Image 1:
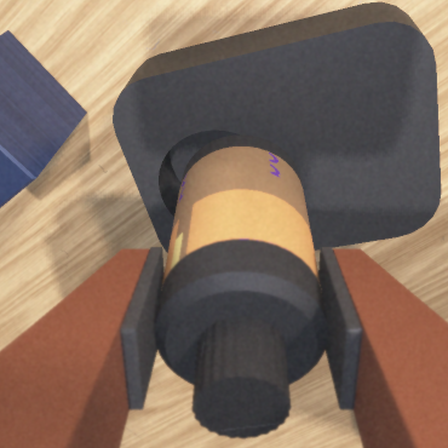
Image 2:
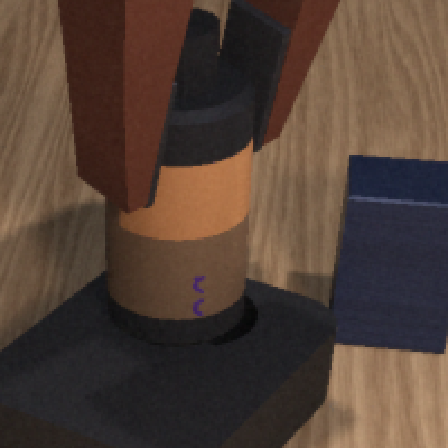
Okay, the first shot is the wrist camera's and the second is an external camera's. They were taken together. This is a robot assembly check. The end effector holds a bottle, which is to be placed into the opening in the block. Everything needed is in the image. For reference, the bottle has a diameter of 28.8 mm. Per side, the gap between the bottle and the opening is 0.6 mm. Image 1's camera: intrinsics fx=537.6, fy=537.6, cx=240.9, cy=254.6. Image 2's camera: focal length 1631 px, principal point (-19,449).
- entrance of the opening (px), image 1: (218,187)
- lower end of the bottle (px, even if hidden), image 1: (241,186)
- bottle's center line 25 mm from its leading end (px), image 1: (241,247)
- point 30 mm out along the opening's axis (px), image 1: (204,260)
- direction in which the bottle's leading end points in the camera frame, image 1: [0.00, -0.60, 0.80]
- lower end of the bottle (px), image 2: (174,313)
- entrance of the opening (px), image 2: (187,310)
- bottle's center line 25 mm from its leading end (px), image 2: (177,209)
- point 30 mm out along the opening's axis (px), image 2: (197,183)
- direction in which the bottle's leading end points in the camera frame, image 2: [0.05, 0.79, 0.61]
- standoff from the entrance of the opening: 2.2 mm
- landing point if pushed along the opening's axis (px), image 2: (174,322)
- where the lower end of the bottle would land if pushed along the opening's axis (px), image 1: (241,182)

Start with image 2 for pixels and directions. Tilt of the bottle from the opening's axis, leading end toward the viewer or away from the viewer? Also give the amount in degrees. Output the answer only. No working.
away, 3°

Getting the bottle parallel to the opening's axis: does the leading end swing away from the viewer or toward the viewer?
toward

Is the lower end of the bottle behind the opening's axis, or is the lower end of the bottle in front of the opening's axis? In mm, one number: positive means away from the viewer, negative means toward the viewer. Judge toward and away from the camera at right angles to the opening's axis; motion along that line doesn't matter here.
-5.4

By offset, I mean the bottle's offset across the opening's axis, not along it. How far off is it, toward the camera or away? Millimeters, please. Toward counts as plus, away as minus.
+5.4 mm

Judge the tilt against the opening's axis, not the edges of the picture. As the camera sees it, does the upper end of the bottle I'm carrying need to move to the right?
Yes

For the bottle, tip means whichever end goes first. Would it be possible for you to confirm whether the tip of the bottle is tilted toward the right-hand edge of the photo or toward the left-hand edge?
It is tilted toward the right-hand edge.

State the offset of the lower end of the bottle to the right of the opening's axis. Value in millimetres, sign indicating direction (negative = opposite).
-2.6

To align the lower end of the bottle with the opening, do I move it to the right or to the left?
right

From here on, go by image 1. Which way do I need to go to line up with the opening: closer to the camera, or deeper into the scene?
Deeper into the scene.
